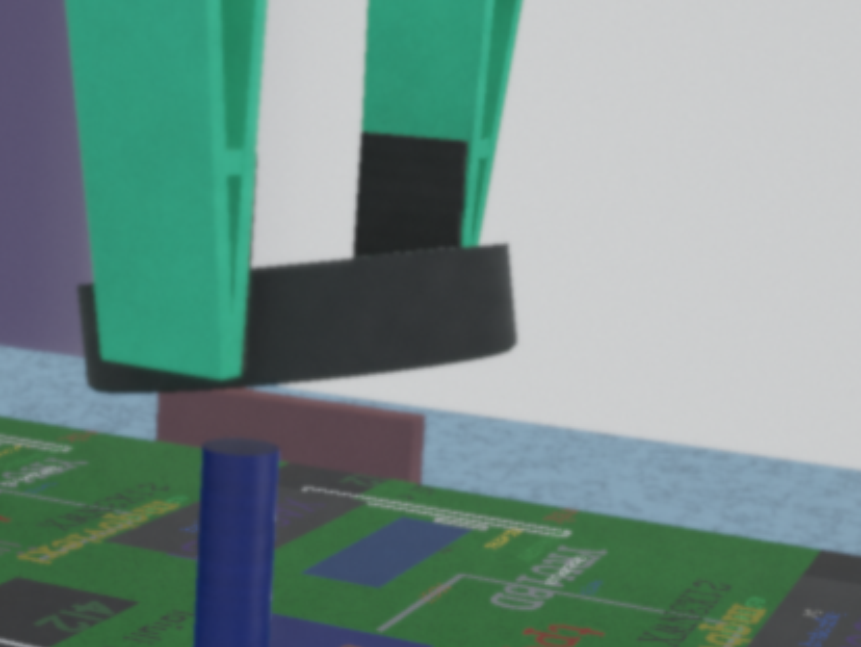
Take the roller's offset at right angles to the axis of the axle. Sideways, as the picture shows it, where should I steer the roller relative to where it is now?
Further left

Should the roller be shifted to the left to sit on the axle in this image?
Yes

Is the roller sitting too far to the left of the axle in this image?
No

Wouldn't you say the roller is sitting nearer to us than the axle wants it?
Yes

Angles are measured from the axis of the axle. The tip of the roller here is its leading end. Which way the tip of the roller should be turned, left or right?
It should be turned to the left.

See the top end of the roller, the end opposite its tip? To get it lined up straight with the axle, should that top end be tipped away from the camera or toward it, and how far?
Toward the camera, 7 degrees.

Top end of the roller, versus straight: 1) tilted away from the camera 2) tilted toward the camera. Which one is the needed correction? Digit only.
2
